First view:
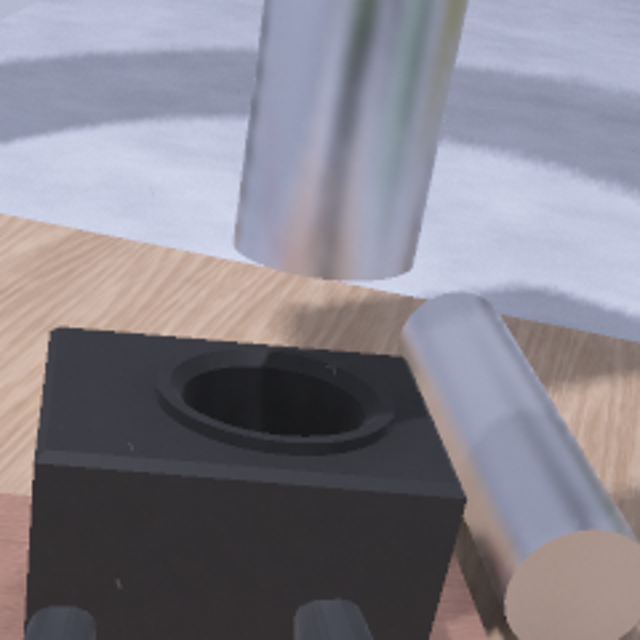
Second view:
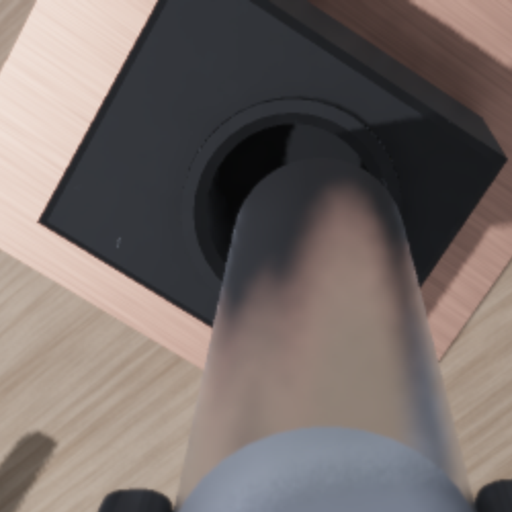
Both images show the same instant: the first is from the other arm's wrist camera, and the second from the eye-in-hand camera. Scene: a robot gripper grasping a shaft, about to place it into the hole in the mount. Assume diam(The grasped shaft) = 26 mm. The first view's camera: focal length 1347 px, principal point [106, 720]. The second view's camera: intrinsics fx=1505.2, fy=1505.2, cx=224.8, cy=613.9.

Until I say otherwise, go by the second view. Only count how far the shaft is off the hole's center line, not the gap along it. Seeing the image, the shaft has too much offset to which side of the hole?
The right
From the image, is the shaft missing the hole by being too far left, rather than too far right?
No
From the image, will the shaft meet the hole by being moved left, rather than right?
Yes
